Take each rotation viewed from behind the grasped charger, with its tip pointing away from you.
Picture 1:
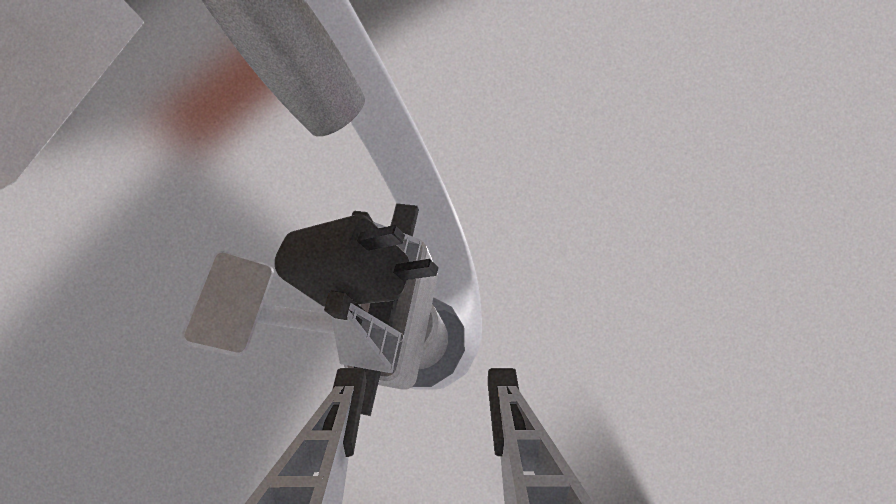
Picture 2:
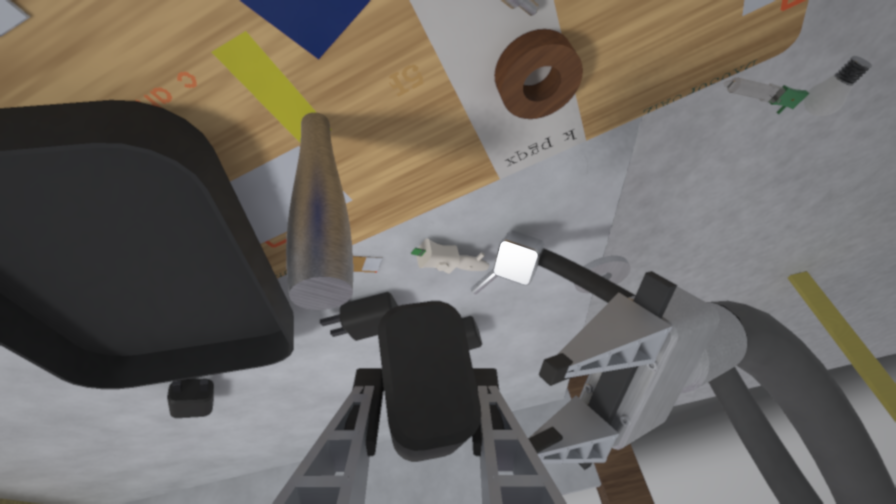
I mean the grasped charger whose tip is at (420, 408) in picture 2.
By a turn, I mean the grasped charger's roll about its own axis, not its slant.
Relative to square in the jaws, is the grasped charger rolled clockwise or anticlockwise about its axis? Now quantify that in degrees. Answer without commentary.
Anticlockwise, 10 degrees
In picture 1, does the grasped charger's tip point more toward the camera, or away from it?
Toward
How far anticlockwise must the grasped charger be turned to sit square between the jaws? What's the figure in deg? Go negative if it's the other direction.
-10
